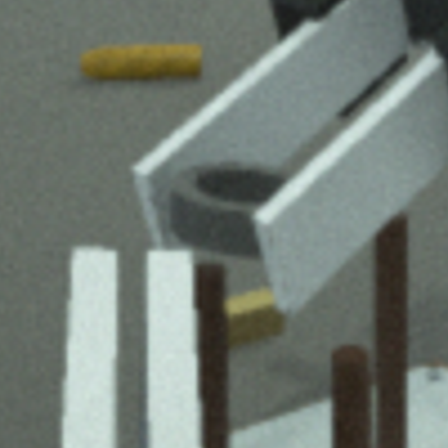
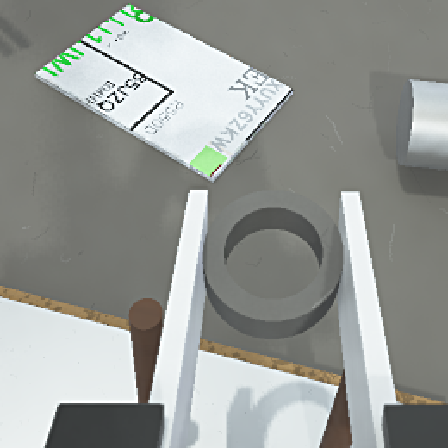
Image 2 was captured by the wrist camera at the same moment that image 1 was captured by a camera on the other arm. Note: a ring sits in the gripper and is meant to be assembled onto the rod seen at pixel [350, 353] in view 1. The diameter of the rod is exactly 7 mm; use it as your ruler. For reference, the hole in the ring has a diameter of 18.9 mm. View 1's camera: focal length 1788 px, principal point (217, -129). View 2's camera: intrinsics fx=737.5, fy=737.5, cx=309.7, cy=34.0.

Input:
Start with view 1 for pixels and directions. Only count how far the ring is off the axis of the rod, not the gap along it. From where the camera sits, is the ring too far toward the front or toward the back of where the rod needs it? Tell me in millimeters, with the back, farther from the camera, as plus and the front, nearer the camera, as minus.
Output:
+16 mm
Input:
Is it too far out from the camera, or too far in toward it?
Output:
Too far out from the camera, 16 mm.
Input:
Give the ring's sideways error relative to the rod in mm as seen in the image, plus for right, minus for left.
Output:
-20 mm
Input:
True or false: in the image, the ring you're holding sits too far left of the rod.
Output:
True
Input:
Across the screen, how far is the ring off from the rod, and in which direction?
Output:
20 mm to the left
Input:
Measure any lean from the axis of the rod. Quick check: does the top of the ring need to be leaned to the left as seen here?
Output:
Yes.
